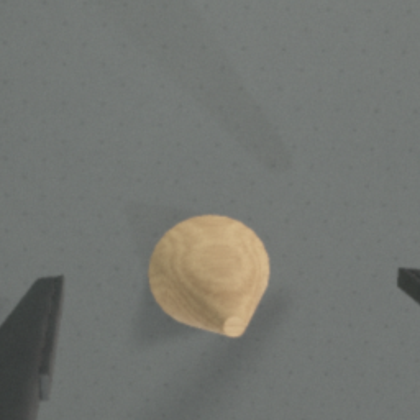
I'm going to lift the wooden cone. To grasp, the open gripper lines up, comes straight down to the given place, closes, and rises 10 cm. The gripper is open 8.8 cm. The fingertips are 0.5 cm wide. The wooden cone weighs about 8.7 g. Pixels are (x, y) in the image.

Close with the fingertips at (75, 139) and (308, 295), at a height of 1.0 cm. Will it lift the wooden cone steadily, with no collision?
No
